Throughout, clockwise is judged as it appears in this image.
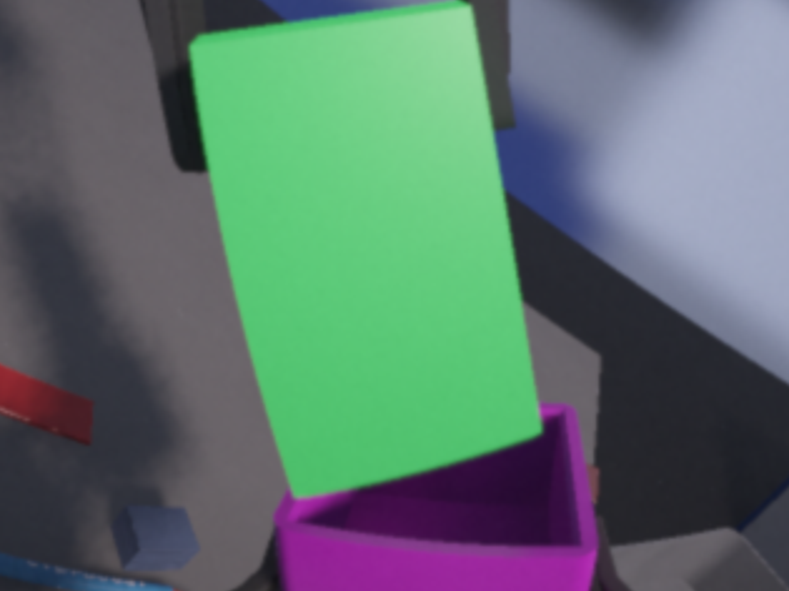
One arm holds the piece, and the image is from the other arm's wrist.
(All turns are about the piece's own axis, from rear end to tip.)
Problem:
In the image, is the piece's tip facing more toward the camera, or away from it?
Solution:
away

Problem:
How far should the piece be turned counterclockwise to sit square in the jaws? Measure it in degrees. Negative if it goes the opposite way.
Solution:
-22
